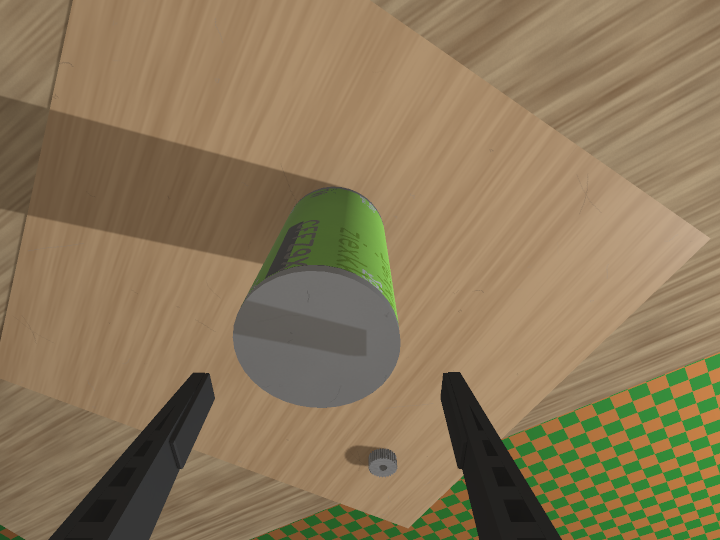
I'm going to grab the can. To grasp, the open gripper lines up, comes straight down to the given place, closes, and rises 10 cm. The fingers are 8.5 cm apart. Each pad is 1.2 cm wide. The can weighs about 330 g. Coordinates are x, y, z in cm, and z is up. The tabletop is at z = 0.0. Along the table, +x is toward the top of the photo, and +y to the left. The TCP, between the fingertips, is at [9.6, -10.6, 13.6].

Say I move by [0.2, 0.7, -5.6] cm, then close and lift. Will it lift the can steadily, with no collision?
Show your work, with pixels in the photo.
Open fingertips: [235, 302] and [406, 302]
Their height above the table: 8.0 cm
Way in: clear.
The fingers overlap it by 4.2 cm from their tips.
Width at the pads: 6.5 cm
Once gripped, the pads press on it head-on.
Weight: about 330 g
Center of mass: [328, 275], 0.5 cm horizontally from the middle of where it's gripped
The pads can hold that.
Answer: Yes.
